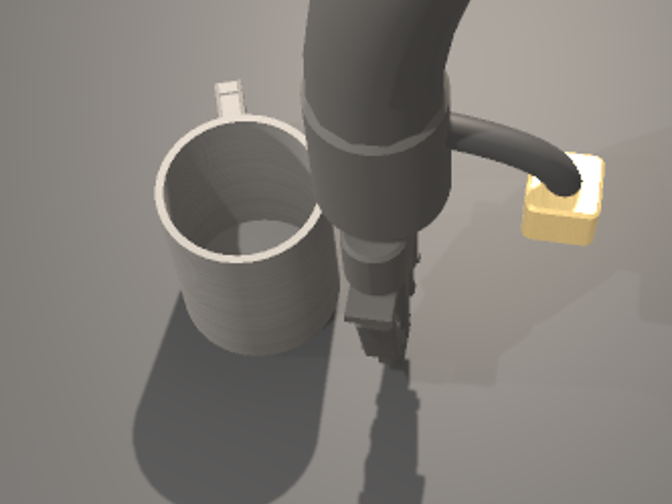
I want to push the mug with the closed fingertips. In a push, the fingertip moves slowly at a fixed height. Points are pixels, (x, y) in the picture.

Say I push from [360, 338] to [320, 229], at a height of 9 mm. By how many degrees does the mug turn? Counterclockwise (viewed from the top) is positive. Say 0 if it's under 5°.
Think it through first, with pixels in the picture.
In the picture, it goes mostly up.
The center of mass is at [252, 233]. Projected to the push's height, it's at [258, 265].
The push's line passes right of the center of mass.
Pushing up, right of the center of mass, turns it counterclockwise.
Answer: 44
